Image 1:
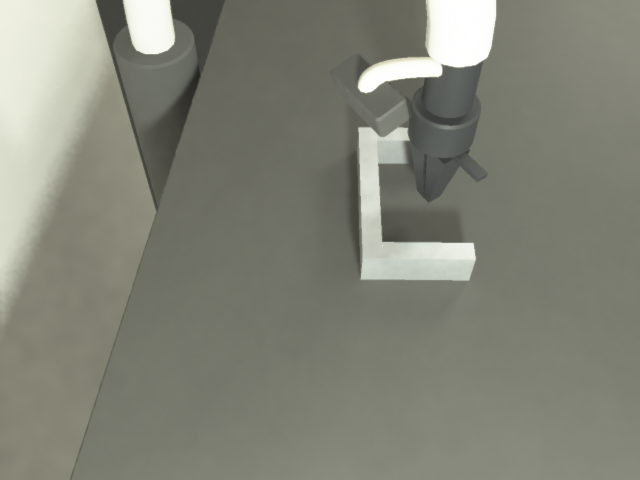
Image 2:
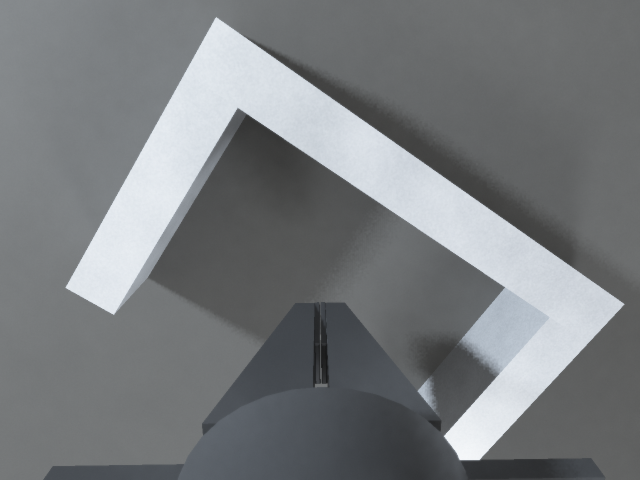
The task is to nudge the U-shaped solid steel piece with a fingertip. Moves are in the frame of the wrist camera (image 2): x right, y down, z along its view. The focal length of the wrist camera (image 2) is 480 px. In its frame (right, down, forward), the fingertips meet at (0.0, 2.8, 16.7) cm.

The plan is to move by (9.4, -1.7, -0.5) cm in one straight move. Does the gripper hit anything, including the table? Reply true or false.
true

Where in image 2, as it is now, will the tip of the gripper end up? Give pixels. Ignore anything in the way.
(597, 272)
